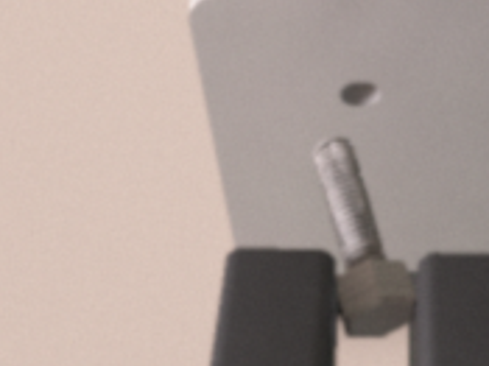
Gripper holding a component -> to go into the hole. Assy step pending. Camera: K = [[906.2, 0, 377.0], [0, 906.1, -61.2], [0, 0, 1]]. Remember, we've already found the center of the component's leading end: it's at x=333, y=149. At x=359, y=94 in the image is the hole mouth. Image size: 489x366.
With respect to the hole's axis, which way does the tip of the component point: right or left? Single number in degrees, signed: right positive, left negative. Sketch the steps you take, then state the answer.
Tip at x=333, y=149
20 mm back along its center line: x=375, y=298
If it were straight, that would be at x=332, y=309
The difference has a component of 43.1 px right
At about 9.31 px/mm, that's 43.1 / 9.31 = 4.6 mm
Its back end leans asin(4.6 / 20) = 13° that way, so its tip points left
Final answer: -13
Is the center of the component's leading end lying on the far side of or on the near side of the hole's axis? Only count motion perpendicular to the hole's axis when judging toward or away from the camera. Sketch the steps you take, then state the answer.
Tip at x=333, y=149, hole at x=359, y=94
Gap along the axis ≈ 11.5 mm
Pushed straight in, it lands at x=333, y=74
Its miss has a component of 20.2 px to the near side
Scale that way ≈ 4.54 px/mm
Offset = 20.2 / 4.54 = 4.4 mm
Final answer: near side
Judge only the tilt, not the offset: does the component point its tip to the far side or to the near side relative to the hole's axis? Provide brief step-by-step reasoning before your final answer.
If it were straight, the component would be seen about 57° from end-on
It's seen about 55° from end-on
Its back end leans 57 - 55 = 2° to the near side, so its tip points to the far side
Final answer: far side
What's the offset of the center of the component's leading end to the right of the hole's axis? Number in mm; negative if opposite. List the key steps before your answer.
Tip at x=333, y=149, hole at x=359, y=94
Gap along the axis ≈ 11.5 mm
Pushed straight in, it lands at x=333, y=74
Its miss has a component of 26.2 px left
Scale that way ≈ 7.45 px/mm
Offset = 26.2 / 7.45 = 3.5 mm
Final answer: -3.5
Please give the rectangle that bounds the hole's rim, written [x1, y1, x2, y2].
[339, 81, 380, 106]
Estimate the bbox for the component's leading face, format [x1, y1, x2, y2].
[314, 136, 352, 161]
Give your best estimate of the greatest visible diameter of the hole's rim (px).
41 px
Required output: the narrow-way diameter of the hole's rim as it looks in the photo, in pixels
25 px
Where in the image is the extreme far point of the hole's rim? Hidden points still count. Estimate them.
x=359, y=106
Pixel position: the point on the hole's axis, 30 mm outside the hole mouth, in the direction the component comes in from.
x=364, y=312
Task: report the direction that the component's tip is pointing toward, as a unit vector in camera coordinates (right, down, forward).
[-0.26, -0.64, 0.73]
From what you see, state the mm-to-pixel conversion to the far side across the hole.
4.4
